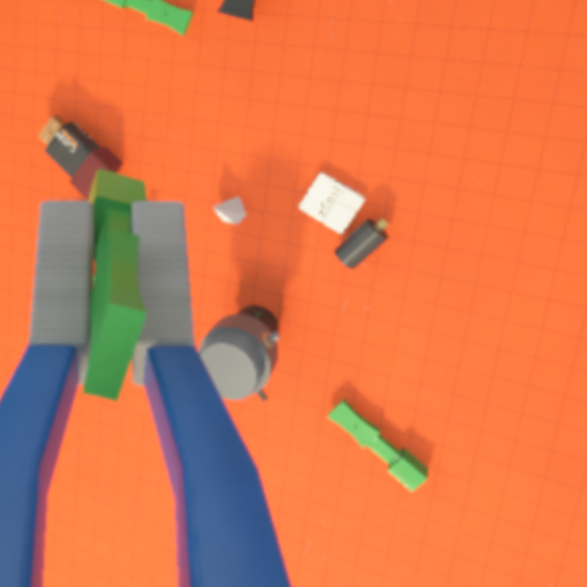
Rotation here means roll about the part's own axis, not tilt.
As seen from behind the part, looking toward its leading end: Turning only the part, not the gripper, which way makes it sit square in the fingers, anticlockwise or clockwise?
anticlockwise

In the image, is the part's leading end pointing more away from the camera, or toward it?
away

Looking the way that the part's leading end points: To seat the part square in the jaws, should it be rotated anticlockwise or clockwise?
anticlockwise
